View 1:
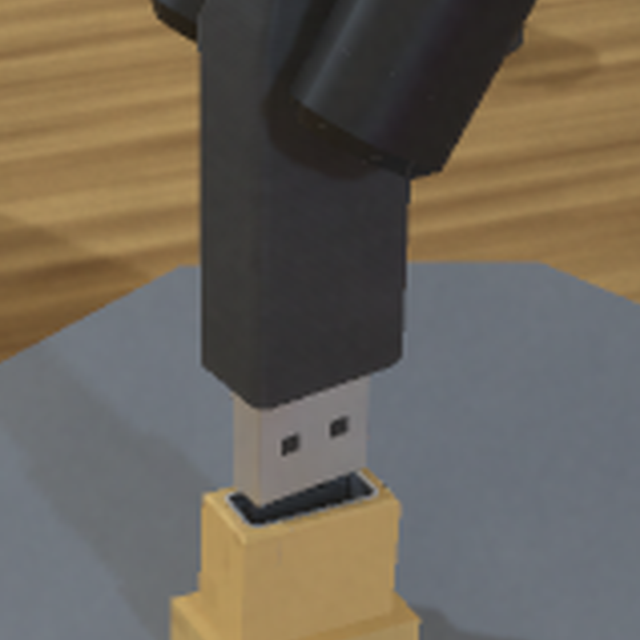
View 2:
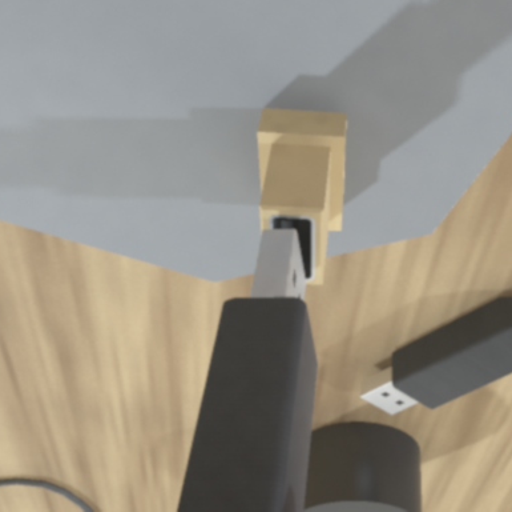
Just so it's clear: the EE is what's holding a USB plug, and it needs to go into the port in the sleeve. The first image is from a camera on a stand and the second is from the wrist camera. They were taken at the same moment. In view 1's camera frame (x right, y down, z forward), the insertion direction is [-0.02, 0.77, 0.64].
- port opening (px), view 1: (301, 495)
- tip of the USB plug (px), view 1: (299, 476)
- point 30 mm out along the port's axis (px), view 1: (319, 202)
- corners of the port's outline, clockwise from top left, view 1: (226, 496), (349, 465), (376, 494), (252, 526)
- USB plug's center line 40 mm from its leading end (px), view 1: (307, 73)
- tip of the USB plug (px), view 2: (285, 256)
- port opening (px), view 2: (292, 249)
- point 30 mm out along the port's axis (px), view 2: (262, 461)
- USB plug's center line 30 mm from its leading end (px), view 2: (250, 478)
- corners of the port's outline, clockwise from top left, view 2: (271, 216), (311, 218), (311, 279), (275, 277)
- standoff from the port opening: 1.5 mm
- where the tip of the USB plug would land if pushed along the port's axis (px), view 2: (286, 248)
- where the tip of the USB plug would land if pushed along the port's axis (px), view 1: (298, 490)
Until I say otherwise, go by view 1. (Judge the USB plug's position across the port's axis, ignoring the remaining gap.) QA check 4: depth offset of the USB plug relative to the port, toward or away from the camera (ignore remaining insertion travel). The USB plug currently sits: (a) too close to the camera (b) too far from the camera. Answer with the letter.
b
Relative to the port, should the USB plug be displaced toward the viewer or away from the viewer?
Toward the viewer
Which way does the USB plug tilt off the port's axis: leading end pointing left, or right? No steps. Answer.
right
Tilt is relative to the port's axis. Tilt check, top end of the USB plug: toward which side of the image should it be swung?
Right
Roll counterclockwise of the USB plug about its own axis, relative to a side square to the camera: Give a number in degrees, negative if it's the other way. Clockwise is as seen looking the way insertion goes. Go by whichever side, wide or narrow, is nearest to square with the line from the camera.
34
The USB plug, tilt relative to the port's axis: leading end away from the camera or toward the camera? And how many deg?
away, 1 deg
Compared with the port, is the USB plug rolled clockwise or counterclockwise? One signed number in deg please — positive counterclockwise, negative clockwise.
6
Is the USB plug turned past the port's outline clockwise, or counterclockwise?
counterclockwise
